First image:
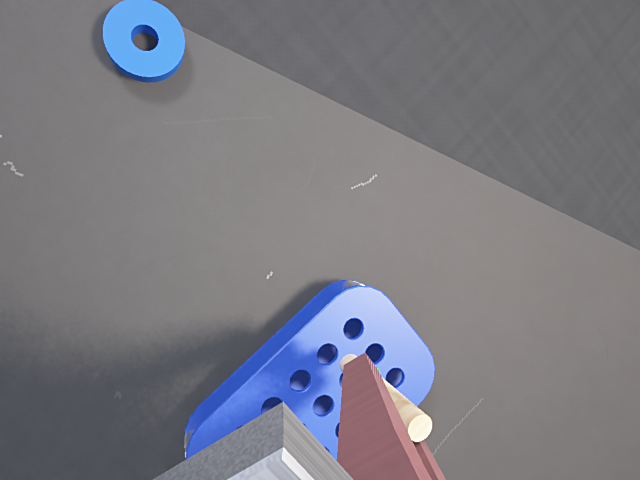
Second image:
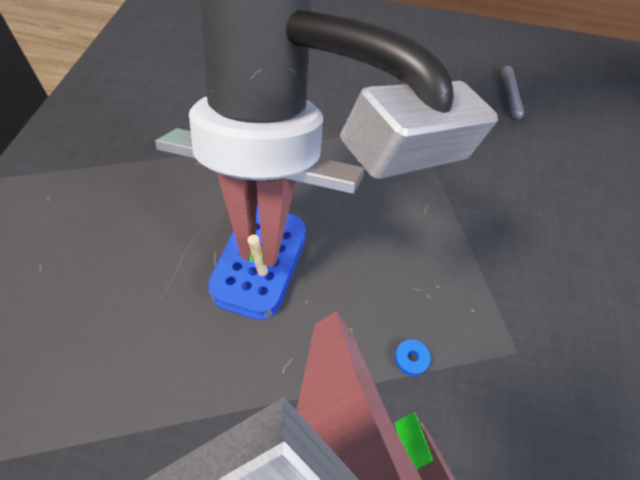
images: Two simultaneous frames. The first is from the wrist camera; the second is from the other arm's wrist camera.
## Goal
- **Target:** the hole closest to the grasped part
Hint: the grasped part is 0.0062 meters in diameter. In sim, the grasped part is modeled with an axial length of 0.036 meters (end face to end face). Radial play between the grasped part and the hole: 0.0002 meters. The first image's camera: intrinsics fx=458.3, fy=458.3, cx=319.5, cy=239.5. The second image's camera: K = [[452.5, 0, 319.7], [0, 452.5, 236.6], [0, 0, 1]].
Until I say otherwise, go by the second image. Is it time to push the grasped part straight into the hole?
Not yet. Swing the grasped part's tail end 5° right and 4° towards the camera, pivoting on its leading end. Move the grasped part 0.4 cm right and 0.1 cm away from the camera. Then push it straight in.
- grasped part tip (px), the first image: (349, 364)
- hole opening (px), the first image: (327, 354)
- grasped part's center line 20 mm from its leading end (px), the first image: (383, 395)
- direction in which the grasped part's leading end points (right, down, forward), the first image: [-0.37, -0.14, 0.92]
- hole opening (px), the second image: (269, 275)
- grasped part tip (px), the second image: (262, 271)
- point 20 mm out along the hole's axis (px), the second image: (267, 261)
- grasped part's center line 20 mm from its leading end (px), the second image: (257, 254)
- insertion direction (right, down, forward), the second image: [-0.05, 0.54, 0.84]
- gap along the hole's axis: 0.8 cm
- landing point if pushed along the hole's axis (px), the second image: (263, 277)
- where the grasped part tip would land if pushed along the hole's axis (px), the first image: (339, 356)
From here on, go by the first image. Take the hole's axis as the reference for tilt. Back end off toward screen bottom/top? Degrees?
Toward screen bottom, 6°
